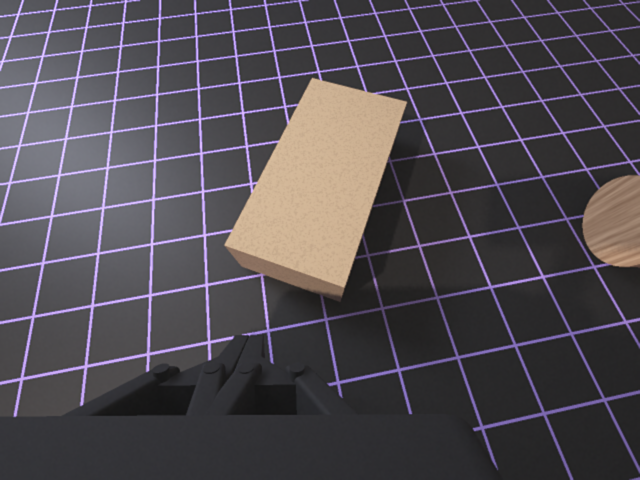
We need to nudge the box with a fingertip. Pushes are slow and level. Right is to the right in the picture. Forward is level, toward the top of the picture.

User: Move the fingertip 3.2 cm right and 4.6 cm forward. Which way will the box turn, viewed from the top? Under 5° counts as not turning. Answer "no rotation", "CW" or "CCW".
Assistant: CCW
